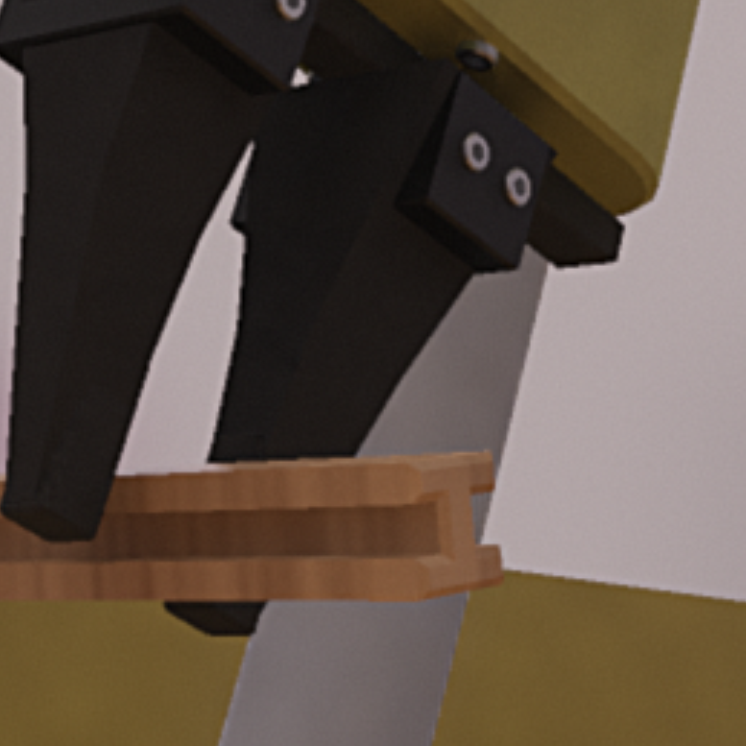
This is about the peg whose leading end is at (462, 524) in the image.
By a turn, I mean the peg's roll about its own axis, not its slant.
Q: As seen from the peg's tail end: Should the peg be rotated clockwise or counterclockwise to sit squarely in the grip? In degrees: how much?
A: 29° counterclockwise
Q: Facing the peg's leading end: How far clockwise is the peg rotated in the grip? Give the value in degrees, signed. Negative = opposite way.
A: -29
